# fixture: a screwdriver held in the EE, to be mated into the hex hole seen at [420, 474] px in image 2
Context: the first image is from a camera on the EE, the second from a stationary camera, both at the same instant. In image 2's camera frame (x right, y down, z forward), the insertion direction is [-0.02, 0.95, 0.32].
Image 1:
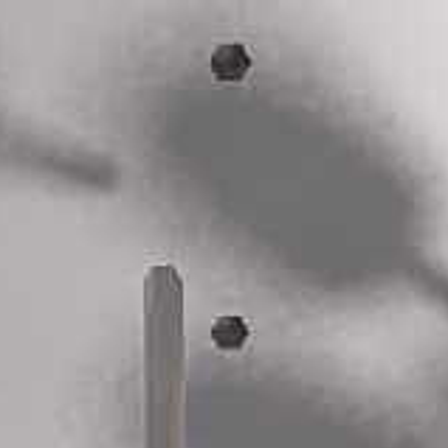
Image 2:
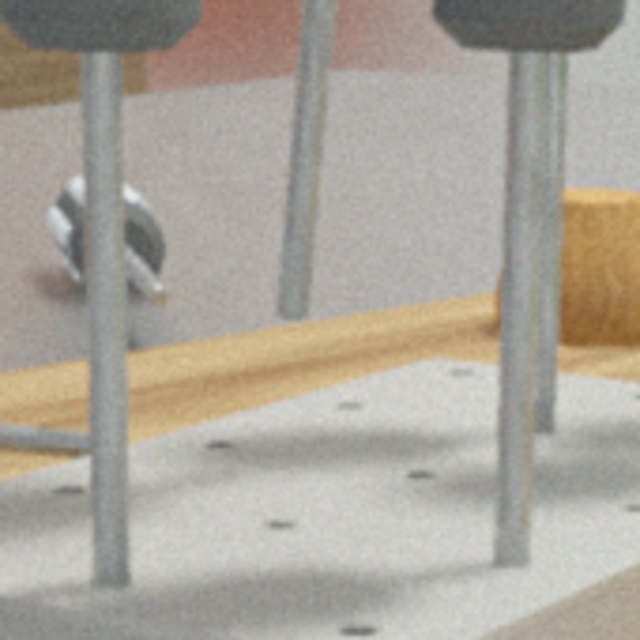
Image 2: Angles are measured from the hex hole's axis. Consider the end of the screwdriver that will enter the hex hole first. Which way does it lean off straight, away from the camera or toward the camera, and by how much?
Away from the camera, 4°
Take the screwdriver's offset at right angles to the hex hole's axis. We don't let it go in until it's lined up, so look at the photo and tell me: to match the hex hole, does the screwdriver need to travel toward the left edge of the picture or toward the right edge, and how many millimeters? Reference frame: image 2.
Toward the right edge, 17.1 mm
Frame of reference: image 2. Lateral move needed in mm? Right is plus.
17.1 mm
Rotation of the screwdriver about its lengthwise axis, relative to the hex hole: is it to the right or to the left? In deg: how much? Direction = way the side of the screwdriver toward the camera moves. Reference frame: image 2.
0 degrees
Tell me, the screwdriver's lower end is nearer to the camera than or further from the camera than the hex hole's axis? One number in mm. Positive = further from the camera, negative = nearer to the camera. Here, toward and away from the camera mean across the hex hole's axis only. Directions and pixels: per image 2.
1.3
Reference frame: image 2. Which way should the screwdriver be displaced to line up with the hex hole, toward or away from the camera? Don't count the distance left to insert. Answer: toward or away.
toward
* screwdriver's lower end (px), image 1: (163, 279)
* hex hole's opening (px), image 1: (229, 333)
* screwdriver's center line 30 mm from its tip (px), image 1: (164, 422)
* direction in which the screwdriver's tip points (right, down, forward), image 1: [-0.01, -0.65, 0.76]
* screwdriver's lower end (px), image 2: (292, 317)
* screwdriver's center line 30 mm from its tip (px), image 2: (312, 84)
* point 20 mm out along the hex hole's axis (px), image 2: (422, 324)
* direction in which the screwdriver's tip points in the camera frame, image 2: [-0.10, 0.92, 0.38]
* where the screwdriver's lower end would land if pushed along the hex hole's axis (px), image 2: (291, 470)
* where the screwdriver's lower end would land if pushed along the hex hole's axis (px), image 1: (161, 214)
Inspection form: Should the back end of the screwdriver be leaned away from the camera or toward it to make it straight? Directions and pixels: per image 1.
The back end should be leaned 6° toward the camera.
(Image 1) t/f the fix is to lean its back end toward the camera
true
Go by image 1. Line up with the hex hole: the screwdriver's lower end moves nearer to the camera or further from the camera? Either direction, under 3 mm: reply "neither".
further
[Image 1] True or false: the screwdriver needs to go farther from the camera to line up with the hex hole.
True
